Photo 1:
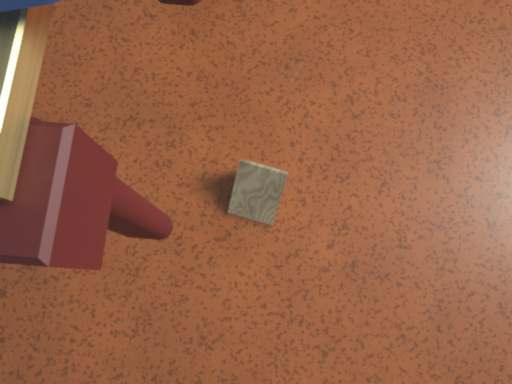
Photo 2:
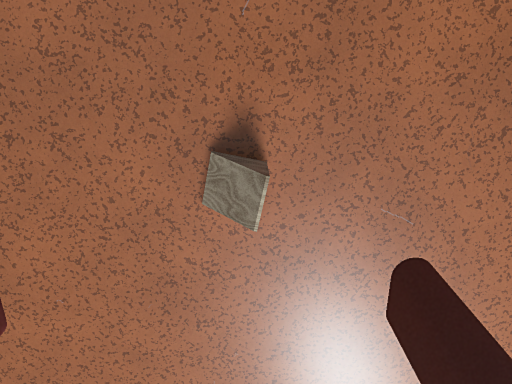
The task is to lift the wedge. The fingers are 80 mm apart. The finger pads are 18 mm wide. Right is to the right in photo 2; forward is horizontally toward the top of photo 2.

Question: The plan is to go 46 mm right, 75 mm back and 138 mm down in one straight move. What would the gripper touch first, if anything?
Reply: Nothing
